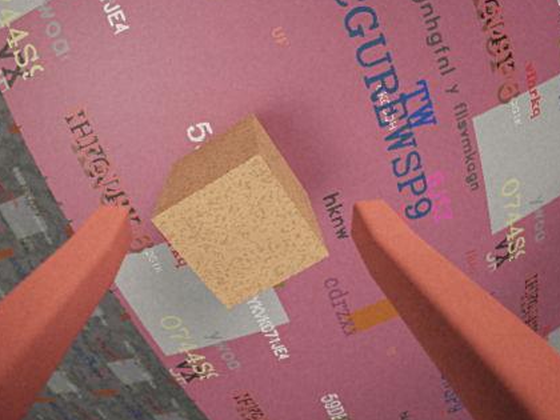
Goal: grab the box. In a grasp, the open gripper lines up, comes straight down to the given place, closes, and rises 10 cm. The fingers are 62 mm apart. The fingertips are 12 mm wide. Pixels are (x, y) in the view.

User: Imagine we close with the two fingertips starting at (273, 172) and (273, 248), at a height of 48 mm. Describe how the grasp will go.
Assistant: A finger hits the box on the way in.
